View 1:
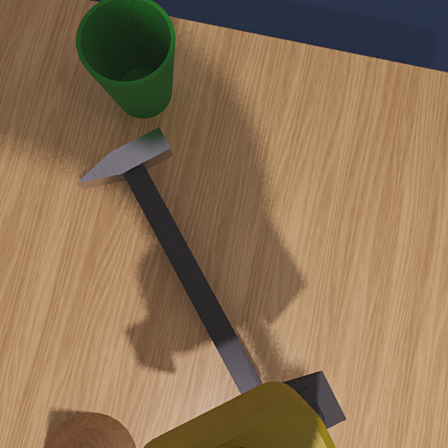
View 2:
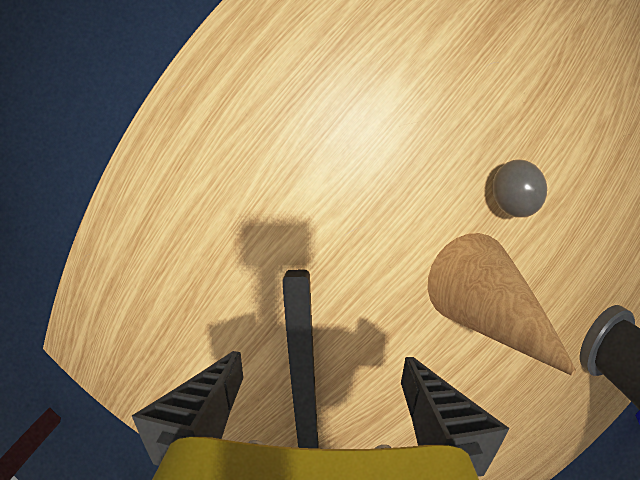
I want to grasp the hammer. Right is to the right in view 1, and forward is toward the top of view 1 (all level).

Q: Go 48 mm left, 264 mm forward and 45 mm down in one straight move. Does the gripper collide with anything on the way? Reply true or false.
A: true
